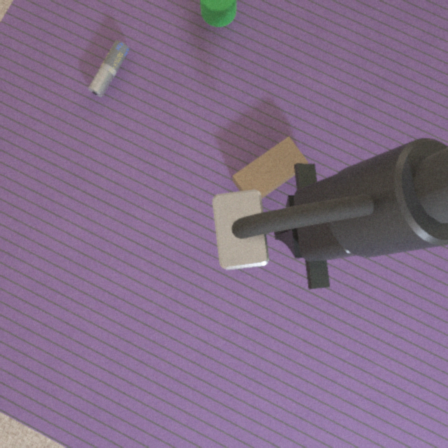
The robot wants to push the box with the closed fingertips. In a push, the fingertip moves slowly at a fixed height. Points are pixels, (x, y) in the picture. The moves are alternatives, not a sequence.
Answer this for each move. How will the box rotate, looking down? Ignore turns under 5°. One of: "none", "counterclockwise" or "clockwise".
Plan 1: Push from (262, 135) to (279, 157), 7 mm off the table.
clockwise
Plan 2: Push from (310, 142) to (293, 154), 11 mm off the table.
none
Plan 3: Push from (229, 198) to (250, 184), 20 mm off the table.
none
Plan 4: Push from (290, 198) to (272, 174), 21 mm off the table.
none
